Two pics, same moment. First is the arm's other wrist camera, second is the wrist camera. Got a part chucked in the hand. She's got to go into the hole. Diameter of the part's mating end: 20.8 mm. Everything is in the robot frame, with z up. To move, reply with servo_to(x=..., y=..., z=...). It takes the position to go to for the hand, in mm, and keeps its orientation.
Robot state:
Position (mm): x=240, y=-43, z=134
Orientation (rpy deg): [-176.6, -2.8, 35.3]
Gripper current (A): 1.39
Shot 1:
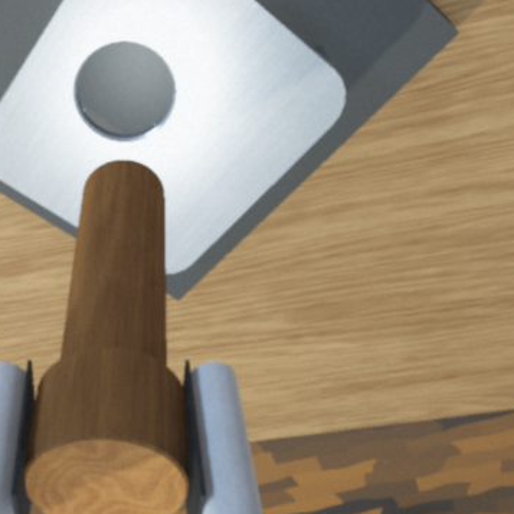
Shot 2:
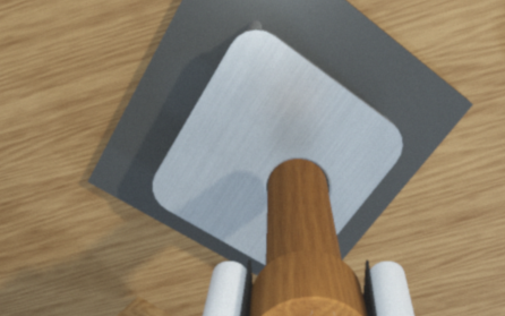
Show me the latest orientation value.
[-176.6, -2.8, 35.3]

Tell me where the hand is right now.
x=240, y=-43, z=134
